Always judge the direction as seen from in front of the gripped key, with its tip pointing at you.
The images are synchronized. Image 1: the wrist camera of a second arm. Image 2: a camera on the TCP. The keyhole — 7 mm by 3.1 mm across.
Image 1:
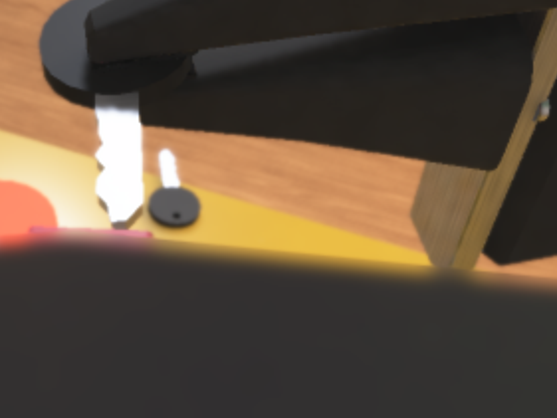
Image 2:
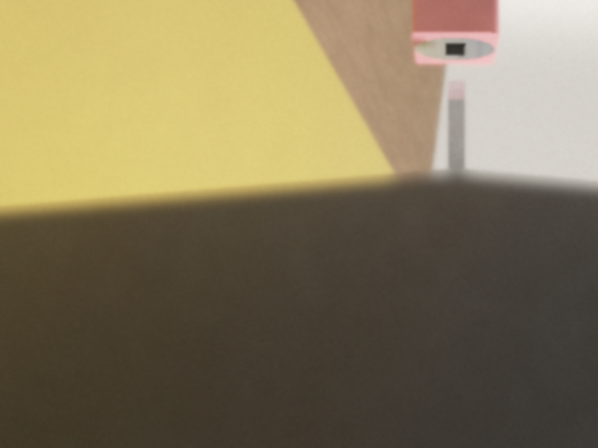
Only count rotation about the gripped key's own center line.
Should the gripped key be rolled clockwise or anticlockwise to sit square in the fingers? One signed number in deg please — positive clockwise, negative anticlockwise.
0.0
